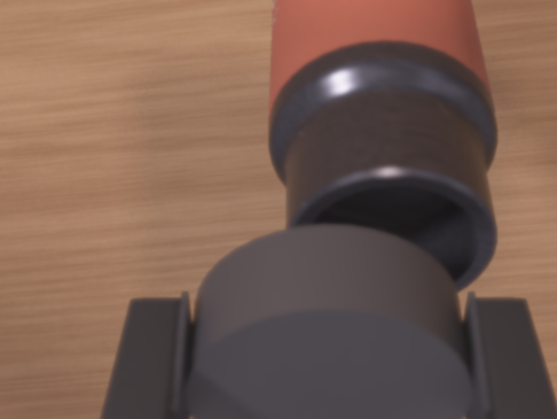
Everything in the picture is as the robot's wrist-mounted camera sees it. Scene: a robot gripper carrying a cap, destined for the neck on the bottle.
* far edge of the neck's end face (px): (393, 311)
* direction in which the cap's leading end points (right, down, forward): [0.00, -0.60, 0.80]
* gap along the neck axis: 7.1 mm
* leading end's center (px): (326, 312)
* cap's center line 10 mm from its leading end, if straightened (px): (328, 387)
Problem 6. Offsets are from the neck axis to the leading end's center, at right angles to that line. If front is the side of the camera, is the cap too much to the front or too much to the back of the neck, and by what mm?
Too much to the back, 2.8 mm.
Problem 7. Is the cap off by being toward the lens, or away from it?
Away from the lens, 2.8 mm.
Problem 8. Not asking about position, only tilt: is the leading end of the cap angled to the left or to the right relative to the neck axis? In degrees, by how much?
0°
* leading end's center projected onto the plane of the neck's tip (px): (325, 265)
